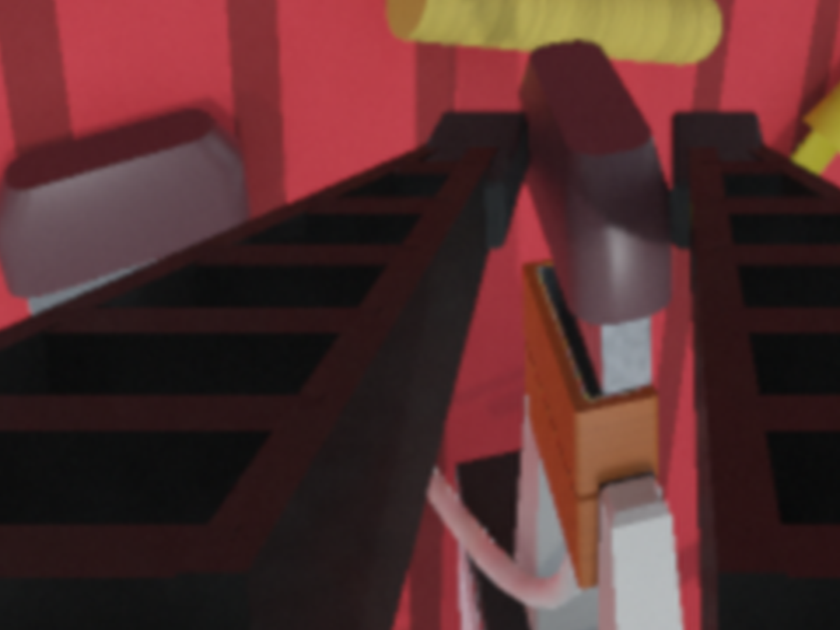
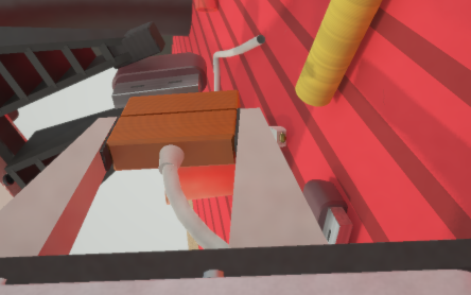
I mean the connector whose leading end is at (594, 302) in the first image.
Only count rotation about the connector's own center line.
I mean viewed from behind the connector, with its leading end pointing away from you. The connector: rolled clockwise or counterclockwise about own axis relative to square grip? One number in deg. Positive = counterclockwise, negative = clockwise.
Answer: 18
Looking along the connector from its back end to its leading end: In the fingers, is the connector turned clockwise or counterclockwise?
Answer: Counterclockwise
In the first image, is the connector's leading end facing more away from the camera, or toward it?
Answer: Away
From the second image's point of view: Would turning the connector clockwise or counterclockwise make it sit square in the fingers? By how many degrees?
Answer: Counterclockwise, 18 deg
